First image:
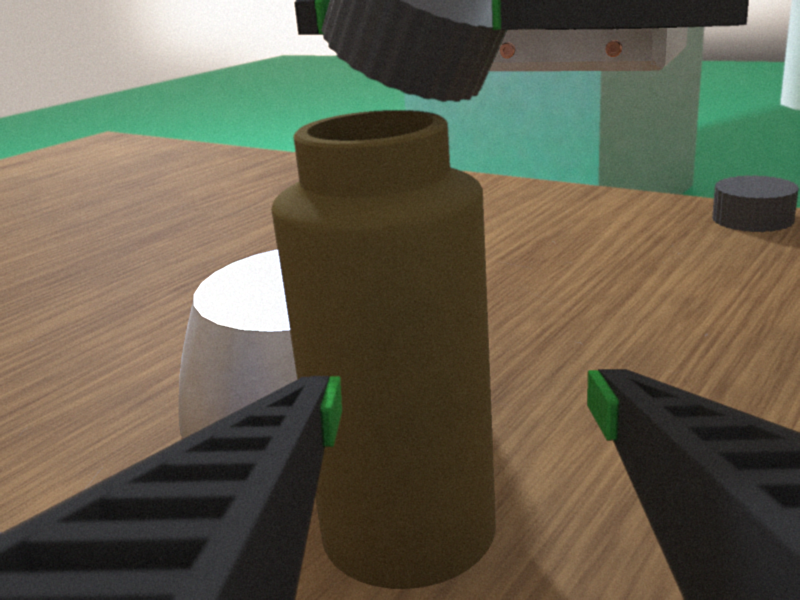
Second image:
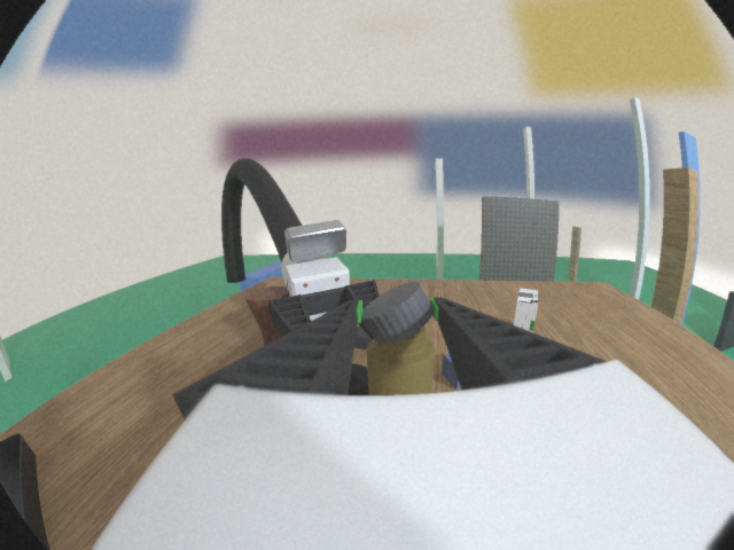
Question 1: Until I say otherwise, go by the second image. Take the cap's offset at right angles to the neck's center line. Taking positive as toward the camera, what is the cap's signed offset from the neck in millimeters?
+17 mm
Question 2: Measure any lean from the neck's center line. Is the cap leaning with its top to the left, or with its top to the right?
Top to the left
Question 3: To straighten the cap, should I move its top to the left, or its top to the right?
Top to the right
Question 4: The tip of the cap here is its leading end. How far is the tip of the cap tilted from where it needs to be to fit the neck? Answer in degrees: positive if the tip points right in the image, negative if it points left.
+28°
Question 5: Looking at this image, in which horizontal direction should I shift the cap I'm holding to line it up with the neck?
To the left.
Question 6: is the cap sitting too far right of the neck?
yes
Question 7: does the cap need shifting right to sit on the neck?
no
